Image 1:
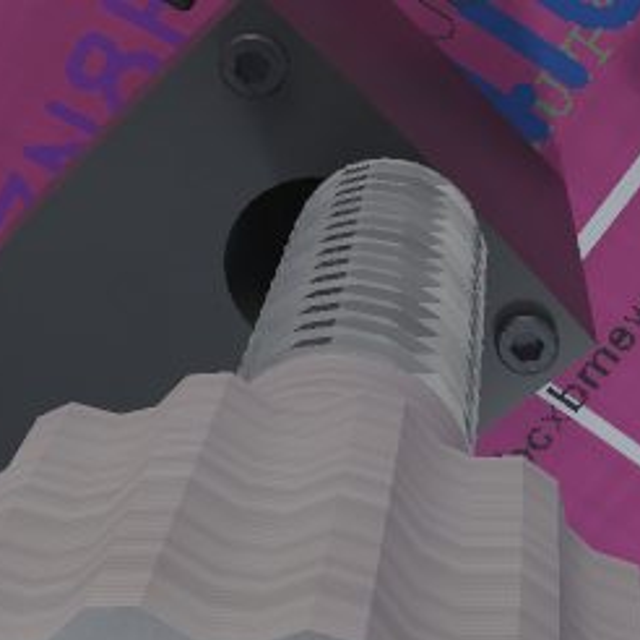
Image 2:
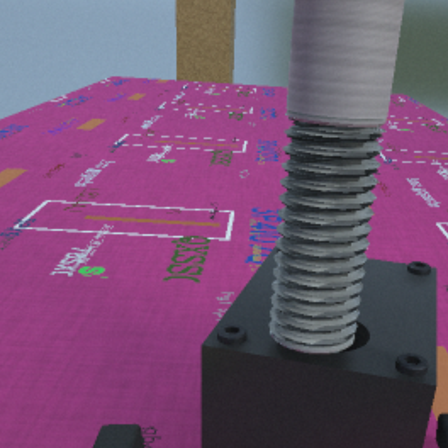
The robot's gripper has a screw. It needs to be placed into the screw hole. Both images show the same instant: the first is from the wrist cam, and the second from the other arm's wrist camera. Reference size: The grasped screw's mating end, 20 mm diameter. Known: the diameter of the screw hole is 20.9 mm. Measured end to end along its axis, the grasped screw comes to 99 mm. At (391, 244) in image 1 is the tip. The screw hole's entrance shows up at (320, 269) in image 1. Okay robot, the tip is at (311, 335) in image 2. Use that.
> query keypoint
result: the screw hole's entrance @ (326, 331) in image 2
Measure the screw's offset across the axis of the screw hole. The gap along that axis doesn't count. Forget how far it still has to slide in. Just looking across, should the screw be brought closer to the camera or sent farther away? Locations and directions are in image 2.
farther away
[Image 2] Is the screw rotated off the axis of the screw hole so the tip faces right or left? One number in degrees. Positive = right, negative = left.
0
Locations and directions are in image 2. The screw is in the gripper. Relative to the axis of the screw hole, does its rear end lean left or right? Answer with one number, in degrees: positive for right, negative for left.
0
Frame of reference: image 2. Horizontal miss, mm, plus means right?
-3.3 mm
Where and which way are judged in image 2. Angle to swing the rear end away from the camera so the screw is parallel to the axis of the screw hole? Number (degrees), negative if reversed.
-2
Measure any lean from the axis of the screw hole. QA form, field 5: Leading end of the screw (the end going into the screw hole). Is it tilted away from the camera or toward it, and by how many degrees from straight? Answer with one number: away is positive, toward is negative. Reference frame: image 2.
-2°
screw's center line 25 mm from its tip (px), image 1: (369, 345)
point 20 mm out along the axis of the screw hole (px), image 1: (301, 344)
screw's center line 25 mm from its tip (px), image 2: (323, 227)
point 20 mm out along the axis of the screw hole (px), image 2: (335, 251)
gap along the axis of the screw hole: 2.4 mm
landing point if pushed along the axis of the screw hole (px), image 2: (310, 344)
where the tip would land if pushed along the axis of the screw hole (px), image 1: (392, 237)
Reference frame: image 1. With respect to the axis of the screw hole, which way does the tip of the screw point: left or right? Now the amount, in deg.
1 degree right
